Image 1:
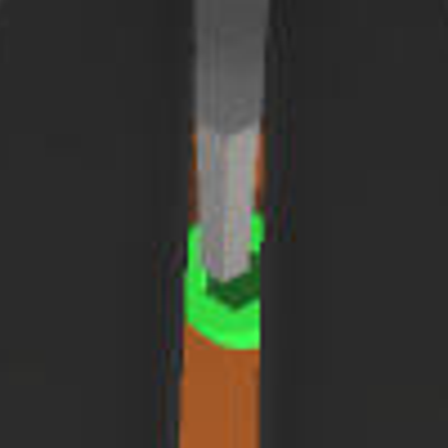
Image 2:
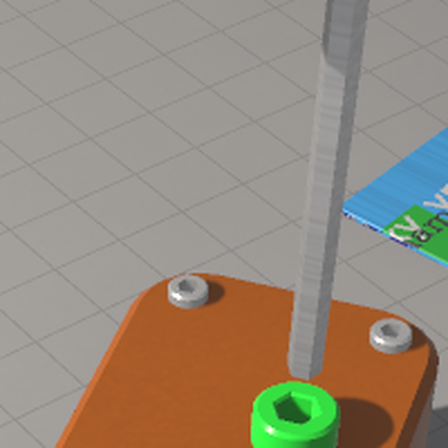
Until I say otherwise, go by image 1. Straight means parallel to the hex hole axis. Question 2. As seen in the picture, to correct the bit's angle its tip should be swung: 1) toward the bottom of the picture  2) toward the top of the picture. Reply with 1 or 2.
2
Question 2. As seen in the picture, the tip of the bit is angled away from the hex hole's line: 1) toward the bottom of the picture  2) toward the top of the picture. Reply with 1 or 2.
1
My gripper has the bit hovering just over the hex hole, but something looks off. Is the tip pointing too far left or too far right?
Too far left.
